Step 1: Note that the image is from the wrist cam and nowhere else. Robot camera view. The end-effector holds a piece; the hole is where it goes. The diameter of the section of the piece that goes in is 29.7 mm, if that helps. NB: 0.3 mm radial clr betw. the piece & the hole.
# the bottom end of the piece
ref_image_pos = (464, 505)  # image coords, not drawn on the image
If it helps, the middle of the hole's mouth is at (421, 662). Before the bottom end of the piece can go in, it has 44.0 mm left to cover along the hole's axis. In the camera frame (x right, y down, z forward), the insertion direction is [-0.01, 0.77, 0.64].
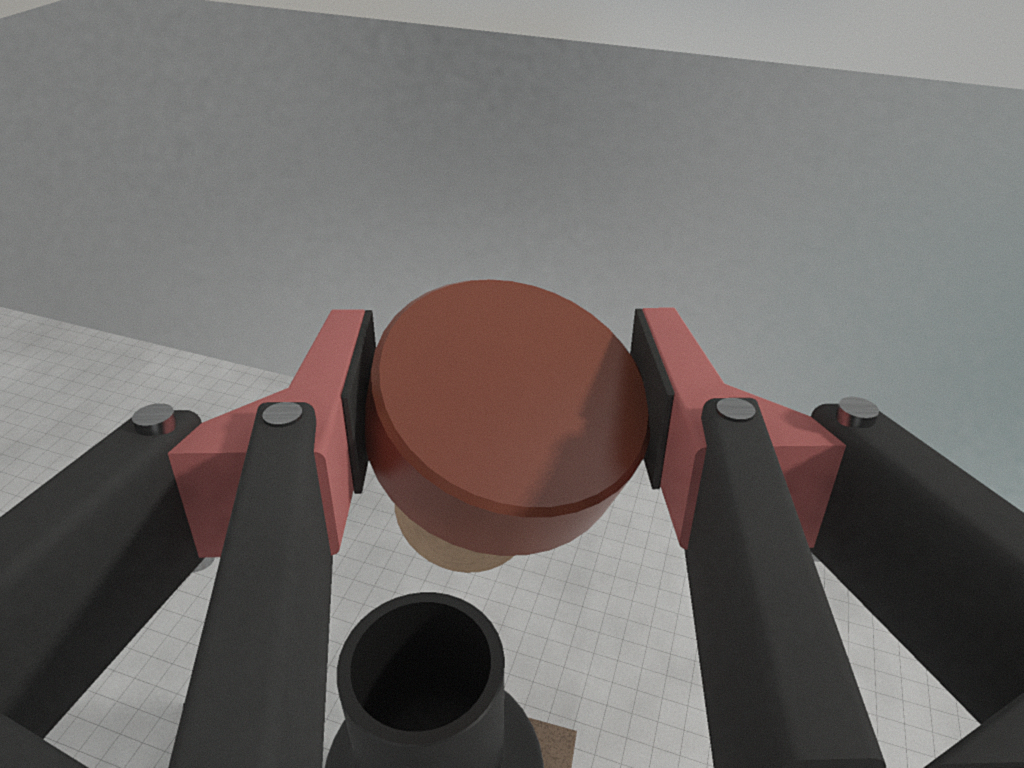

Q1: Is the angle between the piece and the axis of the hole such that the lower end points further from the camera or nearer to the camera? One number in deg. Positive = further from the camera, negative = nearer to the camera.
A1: 15
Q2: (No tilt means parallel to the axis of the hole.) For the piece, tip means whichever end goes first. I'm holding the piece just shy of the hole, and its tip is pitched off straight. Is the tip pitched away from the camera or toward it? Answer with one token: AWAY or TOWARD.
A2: AWAY
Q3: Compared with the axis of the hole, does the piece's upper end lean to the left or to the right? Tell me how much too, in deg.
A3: right, 11°
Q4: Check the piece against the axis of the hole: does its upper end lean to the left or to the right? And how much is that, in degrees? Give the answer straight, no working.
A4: right, 11°
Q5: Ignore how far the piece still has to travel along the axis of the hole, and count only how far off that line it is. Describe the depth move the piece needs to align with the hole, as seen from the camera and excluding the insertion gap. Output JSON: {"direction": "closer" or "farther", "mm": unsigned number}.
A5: {"direction": "closer", "mm": 4.5}
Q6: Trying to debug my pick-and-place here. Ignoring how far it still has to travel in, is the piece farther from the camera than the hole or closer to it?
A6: Farther
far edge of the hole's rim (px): (418, 602)
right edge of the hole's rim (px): (490, 653)
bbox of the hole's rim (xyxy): [350, 602, 490, 731]
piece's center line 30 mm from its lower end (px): (503, 417)
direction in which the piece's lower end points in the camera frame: [-0.24, 0.58, 0.78]
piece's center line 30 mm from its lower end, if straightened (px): (460, 379)
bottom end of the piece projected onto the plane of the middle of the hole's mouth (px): (469, 637)
